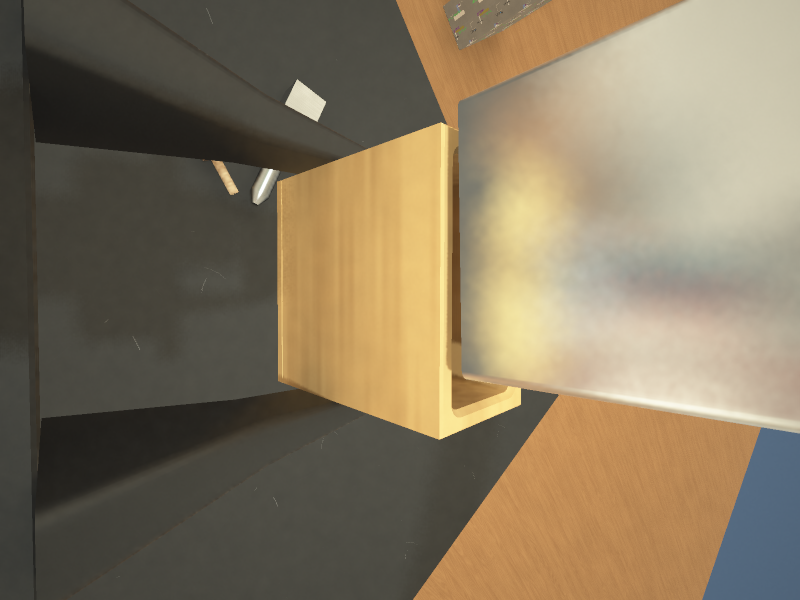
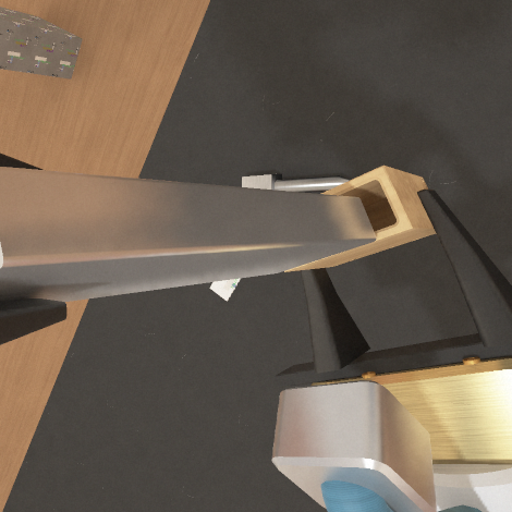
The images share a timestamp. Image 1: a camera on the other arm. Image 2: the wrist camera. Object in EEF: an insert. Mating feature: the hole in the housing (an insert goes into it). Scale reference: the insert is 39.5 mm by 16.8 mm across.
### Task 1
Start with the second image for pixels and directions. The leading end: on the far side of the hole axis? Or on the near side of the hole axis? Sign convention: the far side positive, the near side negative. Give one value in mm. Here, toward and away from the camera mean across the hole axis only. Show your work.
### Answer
The second image: leading end at (313, 238), hole at (329, 223)
The first image: leading end at (493, 243), hole at (487, 282)
Let g be the gap along the axis, d the offset away from the second image's camera, and s the offset downward in the second image
s ≈ 5.7 mm
In the second image it looks 4.8 mm out along the axis: 0.36 g + 0.93 d - 0.04 s = 4.8
In the first image it looks 0.8 mm out along the axis: 0.83 g + 0.22 d - 0.5 s = 0.8
Solving: g = 3.3 mm, d = 4.1 mm
Final answer: 4.1
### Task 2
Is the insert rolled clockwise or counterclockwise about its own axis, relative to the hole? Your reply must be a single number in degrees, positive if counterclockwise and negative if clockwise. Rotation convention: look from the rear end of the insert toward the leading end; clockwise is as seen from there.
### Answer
-1
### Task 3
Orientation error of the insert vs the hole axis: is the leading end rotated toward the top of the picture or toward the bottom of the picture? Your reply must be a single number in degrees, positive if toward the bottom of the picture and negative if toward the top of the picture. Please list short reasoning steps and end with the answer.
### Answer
Leading end at (313, 238)
50 mm back along its center line: (237, 241)
If it were straight, that would be at (242, 238)
The difference has a component of 3.2 px toward the bottom of the picture
At about 3.23 px/mm, that's 3.2 / 3.23 = 1.0 mm
Its rear end leans asin(1.0 / 50) = 1° that way, so its leading end points toward the top of the picture
Final answer: -1
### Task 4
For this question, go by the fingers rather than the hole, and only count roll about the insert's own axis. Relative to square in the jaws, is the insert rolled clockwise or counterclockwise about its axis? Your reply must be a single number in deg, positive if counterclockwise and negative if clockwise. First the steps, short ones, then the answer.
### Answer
Across its leading end, its midline runs from (305, 217) to (321, 258)
Square in the fingers, that would run from (313, 215) to (313, 260)
So it's rolled about 20° counterclockwise
Final answer: 20
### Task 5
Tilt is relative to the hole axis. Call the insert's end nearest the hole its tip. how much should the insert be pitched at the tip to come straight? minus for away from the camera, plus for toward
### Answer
-2°
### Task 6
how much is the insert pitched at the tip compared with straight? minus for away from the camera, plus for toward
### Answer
+2°
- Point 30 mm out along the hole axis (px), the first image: (712, 283)
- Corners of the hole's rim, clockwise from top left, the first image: (457, 149), (515, 172), (513, 391), (455, 413)
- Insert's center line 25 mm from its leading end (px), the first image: (688, 219)
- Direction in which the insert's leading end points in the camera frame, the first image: [-0.71, 0.02, 0.70]
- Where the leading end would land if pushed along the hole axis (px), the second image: (317, 237)
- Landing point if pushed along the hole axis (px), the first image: (475, 244)
